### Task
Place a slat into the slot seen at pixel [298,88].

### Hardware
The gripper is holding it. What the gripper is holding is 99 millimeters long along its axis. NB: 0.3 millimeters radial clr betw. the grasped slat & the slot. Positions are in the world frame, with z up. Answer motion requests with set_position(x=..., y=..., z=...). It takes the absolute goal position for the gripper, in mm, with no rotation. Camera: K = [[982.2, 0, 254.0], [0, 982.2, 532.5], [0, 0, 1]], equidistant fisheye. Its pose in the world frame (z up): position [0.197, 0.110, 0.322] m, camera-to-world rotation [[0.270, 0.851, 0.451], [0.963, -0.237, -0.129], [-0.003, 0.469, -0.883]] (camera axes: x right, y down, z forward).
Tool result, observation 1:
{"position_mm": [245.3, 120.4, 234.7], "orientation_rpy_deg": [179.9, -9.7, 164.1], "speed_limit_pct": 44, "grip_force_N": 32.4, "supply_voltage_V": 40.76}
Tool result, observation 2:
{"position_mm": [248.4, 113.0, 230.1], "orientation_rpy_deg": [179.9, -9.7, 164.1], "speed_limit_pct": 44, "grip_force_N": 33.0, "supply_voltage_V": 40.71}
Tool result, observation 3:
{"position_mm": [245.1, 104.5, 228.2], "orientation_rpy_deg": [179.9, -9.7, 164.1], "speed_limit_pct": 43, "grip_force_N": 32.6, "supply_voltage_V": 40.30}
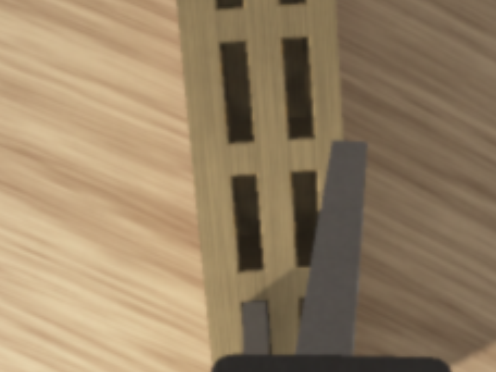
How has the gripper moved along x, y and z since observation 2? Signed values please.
[-3.3, -8.5, -1.9]
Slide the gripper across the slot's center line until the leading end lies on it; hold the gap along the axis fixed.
set_position(x=231.7, y=103.1, z=229.2)
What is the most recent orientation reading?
[179.9, -9.7, 164.1]
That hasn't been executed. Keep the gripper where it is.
set_position(x=245.1, y=104.5, z=228.2)
